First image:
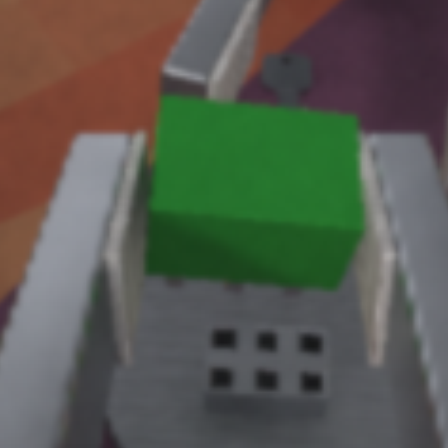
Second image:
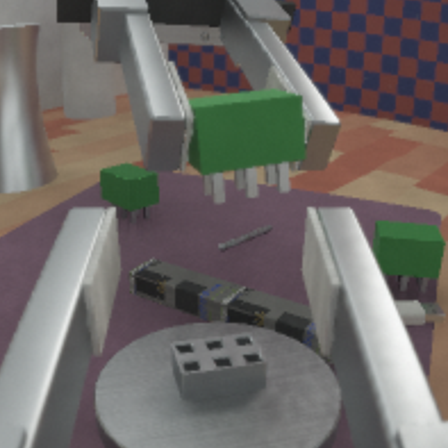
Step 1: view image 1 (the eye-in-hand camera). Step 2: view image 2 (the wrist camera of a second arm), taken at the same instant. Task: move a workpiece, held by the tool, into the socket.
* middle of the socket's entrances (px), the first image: (268, 359)
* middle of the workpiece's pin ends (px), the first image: (233, 258)
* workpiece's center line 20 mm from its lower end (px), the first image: (248, 204)
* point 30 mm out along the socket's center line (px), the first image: (277, 299)
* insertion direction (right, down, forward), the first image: [-0.06, 0.62, 0.79]
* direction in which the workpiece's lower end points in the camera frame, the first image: [-0.15, 0.55, 0.82]
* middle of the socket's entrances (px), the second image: (218, 352)
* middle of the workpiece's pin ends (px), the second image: (246, 191)
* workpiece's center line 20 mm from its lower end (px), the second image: (241, 137)
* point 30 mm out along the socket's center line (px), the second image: (220, 284)
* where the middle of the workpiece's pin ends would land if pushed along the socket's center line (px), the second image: (240, 334)
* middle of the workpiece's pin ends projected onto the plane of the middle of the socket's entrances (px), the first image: (222, 390)
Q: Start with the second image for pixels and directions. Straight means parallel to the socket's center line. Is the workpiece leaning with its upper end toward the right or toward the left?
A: Its upper end is leaning toward the left.
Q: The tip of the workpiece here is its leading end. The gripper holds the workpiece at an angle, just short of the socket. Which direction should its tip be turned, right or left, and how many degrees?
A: Left, 6 degrees
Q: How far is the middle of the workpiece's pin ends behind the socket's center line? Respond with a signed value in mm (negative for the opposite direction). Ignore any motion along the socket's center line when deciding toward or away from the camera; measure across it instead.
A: 13.1
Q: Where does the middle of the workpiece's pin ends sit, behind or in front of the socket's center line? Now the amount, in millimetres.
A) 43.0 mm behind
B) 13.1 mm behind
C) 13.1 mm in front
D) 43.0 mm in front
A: B
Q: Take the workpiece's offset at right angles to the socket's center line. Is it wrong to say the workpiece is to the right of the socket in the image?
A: No
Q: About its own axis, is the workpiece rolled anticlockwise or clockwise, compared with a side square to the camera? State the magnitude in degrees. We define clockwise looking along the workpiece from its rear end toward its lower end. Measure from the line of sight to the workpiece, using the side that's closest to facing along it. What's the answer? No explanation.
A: anticlockwise, 17°
